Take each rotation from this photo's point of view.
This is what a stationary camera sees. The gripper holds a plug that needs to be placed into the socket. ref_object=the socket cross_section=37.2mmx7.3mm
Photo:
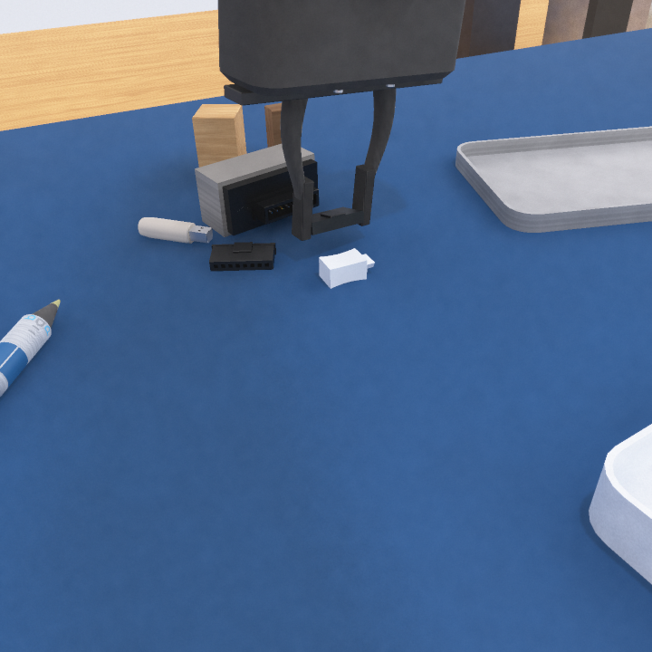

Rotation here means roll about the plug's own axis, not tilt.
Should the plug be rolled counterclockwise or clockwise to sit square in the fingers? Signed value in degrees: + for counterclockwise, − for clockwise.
-0.3
